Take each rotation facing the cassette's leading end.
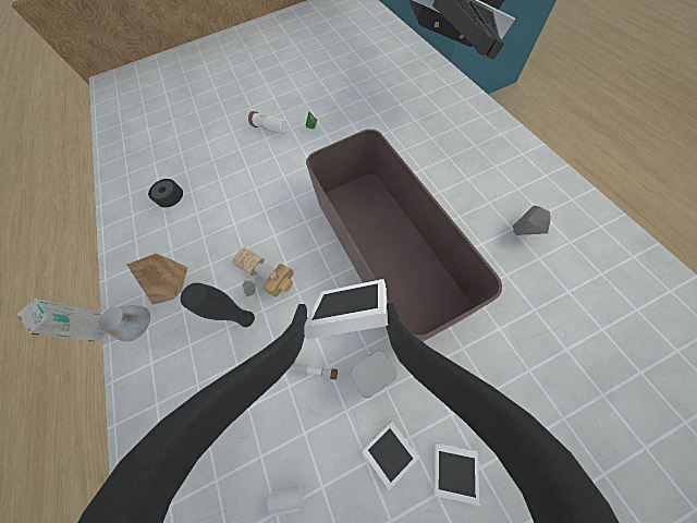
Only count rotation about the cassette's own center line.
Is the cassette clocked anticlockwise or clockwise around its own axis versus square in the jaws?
clockwise

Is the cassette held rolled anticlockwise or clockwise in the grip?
clockwise
